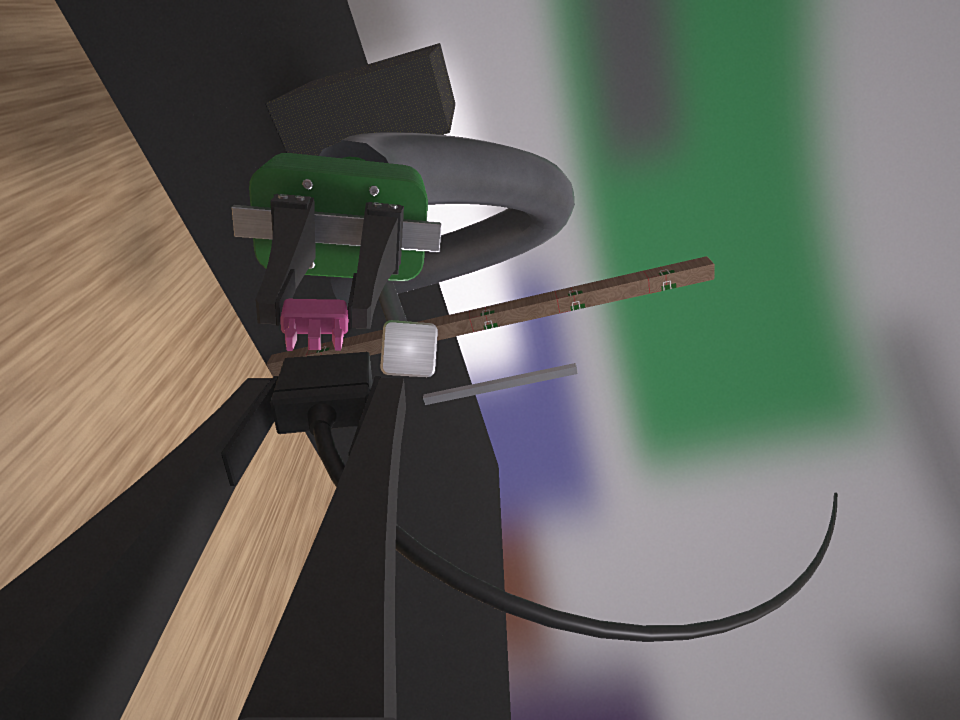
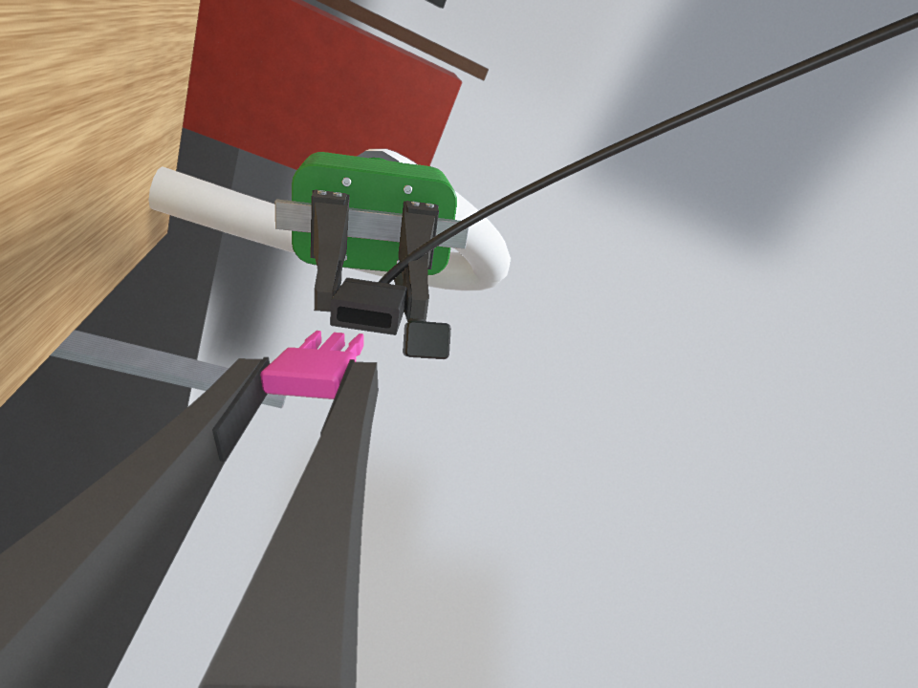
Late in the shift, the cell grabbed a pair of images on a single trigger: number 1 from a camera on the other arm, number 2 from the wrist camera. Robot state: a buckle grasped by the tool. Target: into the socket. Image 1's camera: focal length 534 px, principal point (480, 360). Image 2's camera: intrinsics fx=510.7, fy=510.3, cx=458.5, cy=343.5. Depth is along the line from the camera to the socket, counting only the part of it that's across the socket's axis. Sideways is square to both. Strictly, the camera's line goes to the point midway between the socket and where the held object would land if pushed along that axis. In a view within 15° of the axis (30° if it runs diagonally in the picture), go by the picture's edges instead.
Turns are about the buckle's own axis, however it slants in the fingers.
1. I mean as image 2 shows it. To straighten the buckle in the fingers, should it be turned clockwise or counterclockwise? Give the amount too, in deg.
0°
